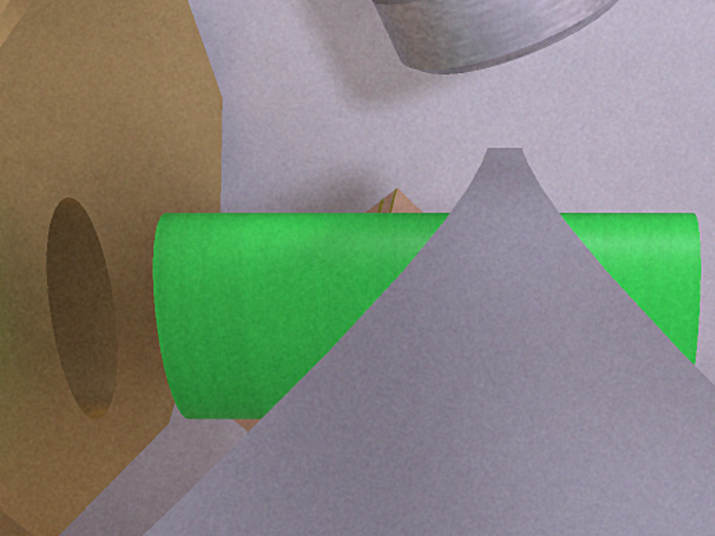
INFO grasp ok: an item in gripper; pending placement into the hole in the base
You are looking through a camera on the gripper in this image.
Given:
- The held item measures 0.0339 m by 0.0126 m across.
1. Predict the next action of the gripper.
Move the item 1 mm up in the image. Then slide it straight in.
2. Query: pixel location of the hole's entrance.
(85, 311)
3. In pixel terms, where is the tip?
(179, 319)
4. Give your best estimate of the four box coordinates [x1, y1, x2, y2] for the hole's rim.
[46, 197, 117, 417]
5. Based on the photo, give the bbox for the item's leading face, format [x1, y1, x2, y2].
[153, 213, 201, 418]
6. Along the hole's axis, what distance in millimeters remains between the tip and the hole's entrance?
13 mm
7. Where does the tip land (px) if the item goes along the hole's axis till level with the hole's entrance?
(84, 319)
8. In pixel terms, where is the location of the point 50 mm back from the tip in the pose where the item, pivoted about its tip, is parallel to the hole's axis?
(533, 320)
